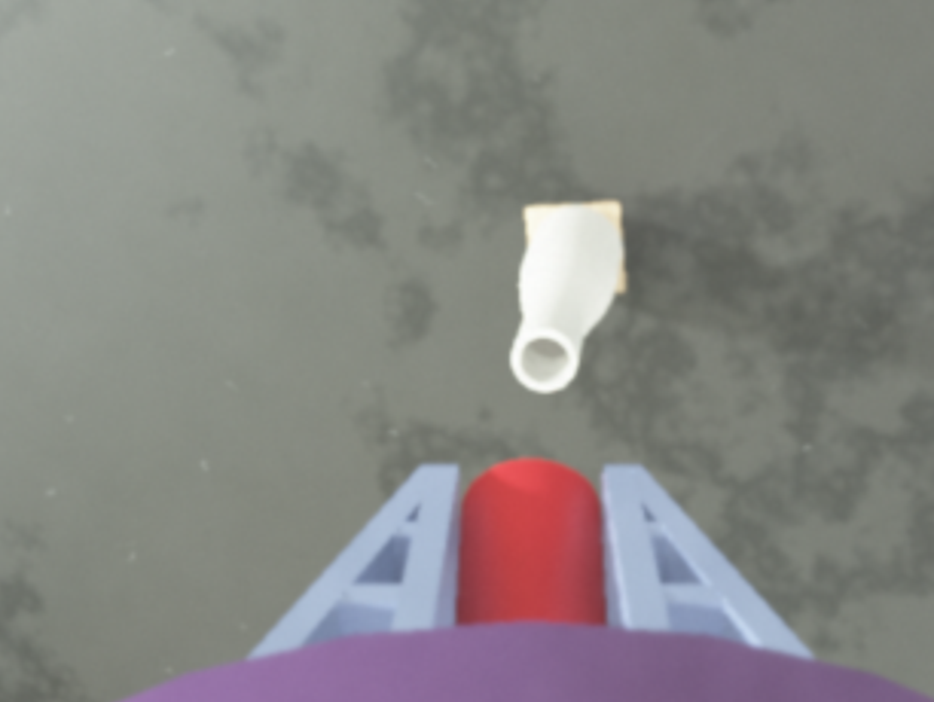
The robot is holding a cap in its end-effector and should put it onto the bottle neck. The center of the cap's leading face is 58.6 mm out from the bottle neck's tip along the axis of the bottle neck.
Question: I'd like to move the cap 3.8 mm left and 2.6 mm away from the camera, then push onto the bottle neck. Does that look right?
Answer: No. Swing the cap's back end 10° left and 14° toward the camera, pivoting on its leading end. Then make that move, and guide it straight on.
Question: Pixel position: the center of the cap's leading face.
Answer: (531, 511)
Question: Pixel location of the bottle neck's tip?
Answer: (544, 360)
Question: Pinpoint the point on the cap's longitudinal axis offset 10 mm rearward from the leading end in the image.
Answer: (531, 569)
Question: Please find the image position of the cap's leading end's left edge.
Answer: (461, 500)
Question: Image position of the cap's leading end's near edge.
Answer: (549, 459)
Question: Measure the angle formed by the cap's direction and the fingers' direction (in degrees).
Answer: 18
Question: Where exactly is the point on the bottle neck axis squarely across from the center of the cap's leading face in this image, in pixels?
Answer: (496, 521)
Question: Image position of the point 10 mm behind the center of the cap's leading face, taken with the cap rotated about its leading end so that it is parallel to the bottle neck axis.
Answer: (521, 549)
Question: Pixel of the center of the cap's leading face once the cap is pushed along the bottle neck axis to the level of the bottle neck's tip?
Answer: (570, 351)
